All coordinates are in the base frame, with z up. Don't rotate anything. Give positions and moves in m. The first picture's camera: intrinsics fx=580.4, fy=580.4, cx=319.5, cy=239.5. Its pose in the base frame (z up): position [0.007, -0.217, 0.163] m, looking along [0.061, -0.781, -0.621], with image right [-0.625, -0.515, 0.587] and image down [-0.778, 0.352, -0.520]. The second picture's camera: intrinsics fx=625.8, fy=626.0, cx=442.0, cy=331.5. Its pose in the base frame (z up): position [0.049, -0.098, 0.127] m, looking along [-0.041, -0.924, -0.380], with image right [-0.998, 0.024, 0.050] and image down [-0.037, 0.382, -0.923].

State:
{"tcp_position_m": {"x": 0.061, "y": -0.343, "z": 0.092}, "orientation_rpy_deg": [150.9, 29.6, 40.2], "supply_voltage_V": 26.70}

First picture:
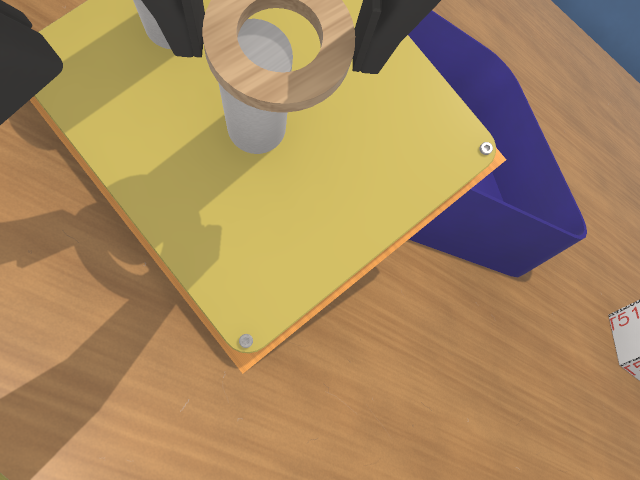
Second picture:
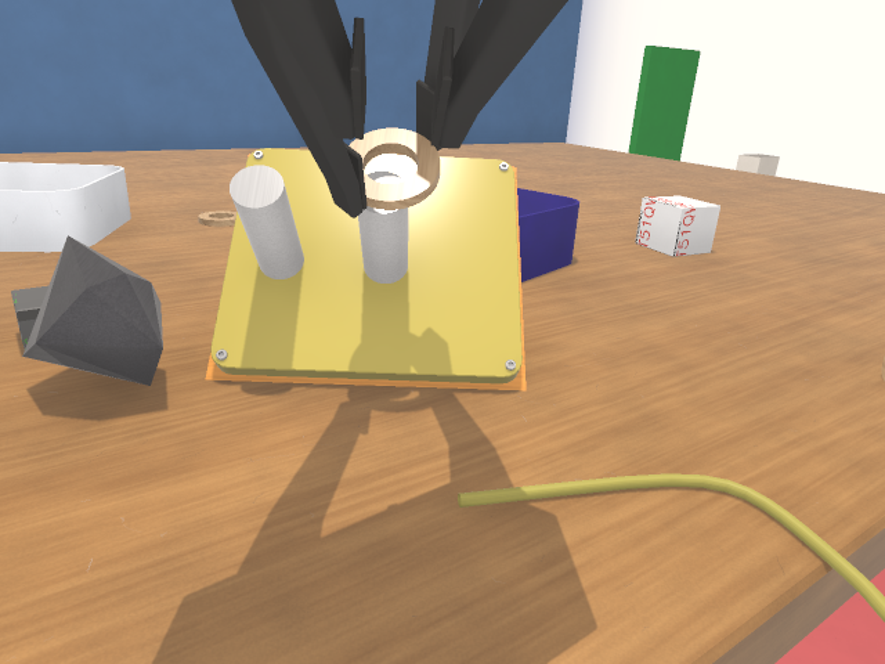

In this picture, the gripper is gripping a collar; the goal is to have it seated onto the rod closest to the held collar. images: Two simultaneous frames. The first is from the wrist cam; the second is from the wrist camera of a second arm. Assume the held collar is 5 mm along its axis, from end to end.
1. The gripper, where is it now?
{"x": 0.061, "y": -0.343, "z": 0.092}
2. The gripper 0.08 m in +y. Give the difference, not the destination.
{"x": 0.000, "y": 0.080, "z": 0.000}
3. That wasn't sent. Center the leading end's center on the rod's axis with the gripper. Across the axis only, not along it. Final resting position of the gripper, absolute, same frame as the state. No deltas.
{"x": 0.064, "y": -0.339, "z": 0.088}
